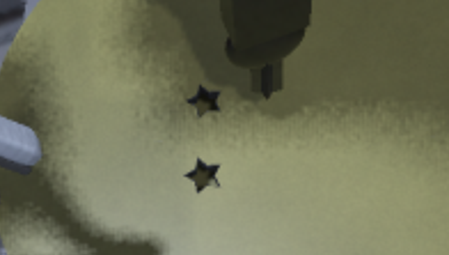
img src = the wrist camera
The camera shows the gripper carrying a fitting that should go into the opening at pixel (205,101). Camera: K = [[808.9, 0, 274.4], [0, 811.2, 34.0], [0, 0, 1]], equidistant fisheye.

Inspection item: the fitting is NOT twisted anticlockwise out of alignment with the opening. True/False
False

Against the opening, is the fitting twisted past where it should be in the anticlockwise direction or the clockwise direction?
anticlockwise

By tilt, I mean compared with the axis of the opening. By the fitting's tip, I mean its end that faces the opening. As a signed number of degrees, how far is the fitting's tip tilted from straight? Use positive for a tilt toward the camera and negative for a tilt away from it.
+2°

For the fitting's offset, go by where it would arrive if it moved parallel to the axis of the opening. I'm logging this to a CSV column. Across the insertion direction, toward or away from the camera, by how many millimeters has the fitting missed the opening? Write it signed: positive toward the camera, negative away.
3.3

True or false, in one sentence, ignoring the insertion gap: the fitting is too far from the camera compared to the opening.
False, it is not too far from the camera.

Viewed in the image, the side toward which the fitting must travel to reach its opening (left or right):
Left
